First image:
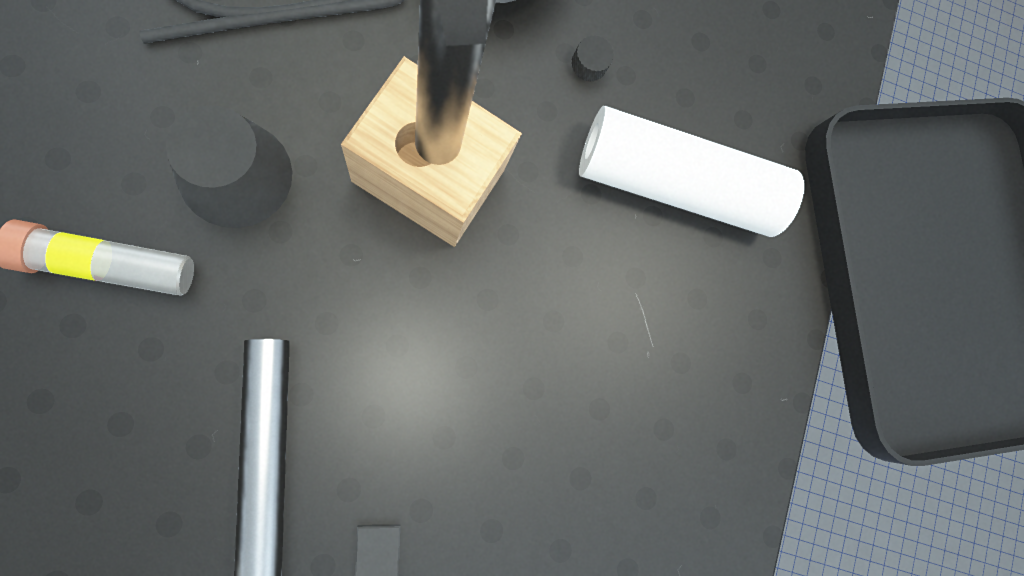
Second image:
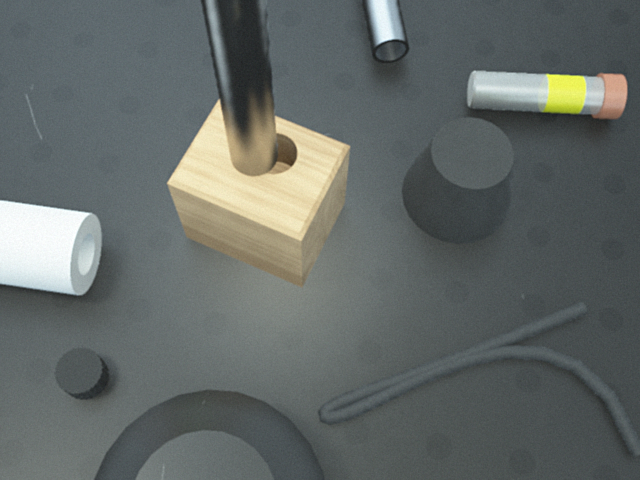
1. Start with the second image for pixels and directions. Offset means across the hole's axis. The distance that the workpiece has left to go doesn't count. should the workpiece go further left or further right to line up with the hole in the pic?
further right
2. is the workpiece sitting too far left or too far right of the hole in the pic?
too far left
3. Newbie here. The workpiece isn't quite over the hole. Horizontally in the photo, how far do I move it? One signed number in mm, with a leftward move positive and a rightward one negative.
-7.6 mm
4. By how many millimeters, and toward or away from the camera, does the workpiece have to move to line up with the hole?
0.7 mm away from the camera.
